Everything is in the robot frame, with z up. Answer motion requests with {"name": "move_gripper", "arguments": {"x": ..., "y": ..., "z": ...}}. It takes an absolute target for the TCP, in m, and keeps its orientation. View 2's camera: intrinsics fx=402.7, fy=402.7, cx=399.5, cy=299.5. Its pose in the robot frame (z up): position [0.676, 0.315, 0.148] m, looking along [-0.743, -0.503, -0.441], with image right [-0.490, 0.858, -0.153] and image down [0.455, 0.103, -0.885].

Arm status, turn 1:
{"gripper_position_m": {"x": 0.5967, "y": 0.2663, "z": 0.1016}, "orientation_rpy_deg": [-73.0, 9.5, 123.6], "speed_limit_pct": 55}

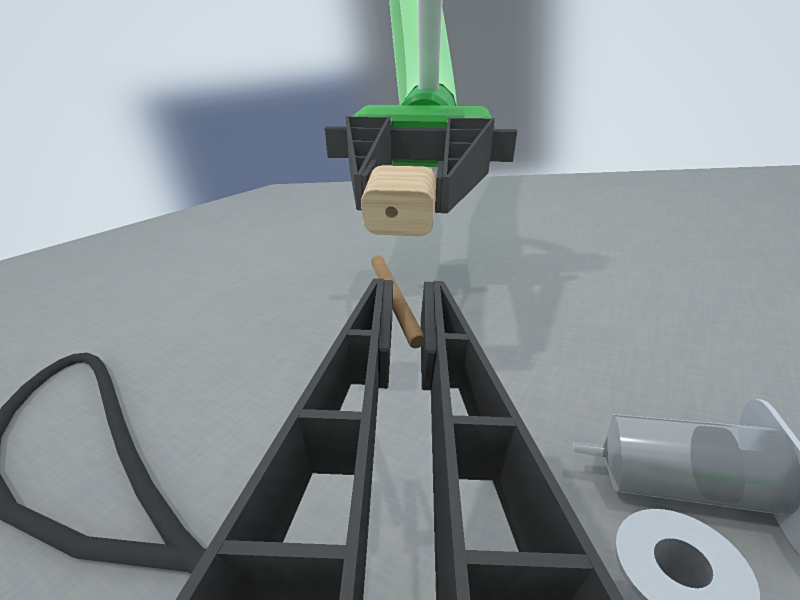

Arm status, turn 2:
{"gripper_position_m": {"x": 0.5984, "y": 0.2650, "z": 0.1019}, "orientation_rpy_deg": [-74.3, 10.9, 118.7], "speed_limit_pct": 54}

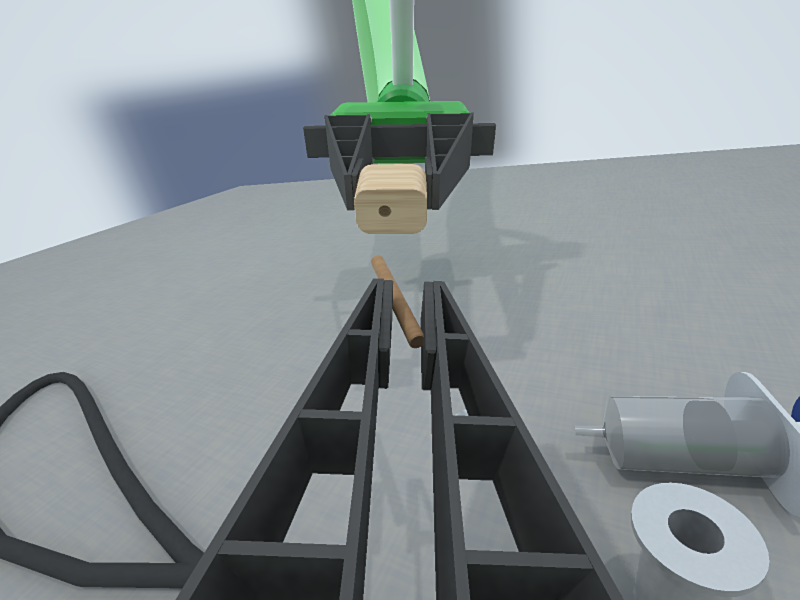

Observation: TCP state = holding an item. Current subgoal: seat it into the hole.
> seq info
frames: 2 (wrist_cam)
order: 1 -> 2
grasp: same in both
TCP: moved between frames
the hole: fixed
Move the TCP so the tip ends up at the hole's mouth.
{"name": "move_gripper", "arguments": {"x": 0.5749, "y": 0.2550, "z": 0.1105}}

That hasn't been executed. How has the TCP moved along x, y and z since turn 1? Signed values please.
{"x": 0.0017, "y": -0.0013, "z": 0.0003}

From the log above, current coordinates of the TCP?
{"x": 0.5984, "y": 0.2650, "z": 0.1019}

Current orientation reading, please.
[-74.3, 10.9, 118.7]
